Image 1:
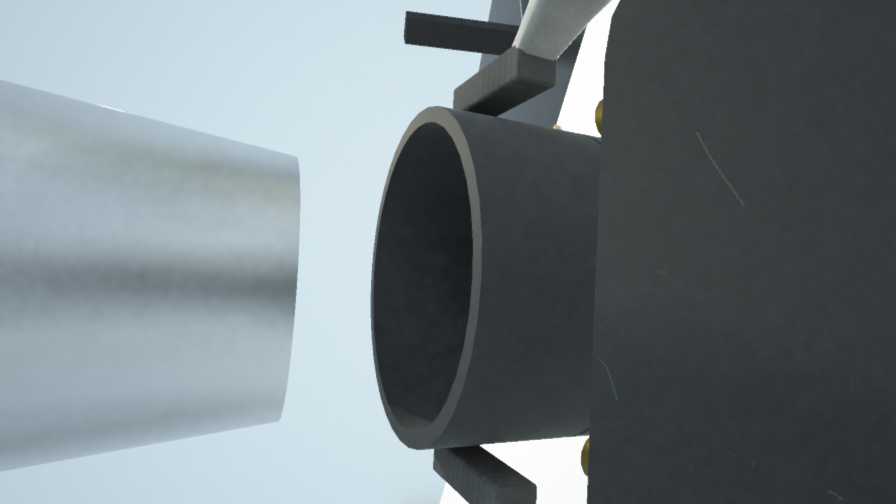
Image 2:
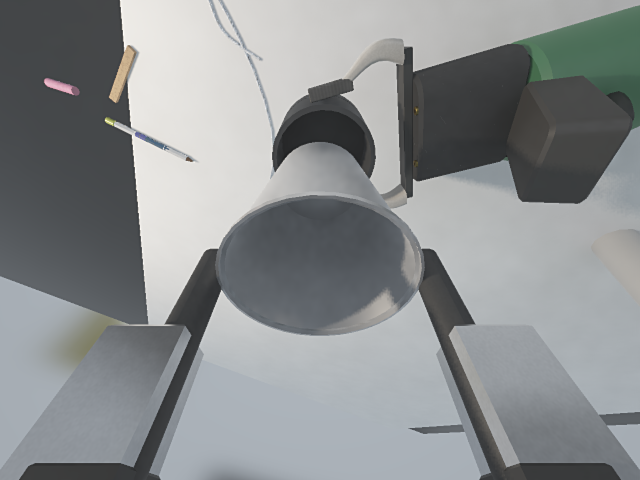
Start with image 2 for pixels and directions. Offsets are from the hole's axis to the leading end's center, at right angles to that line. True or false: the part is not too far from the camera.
False

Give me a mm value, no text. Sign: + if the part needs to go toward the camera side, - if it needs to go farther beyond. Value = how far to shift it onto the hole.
4.5

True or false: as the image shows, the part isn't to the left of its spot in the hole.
False

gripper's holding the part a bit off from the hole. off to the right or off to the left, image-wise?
to the left
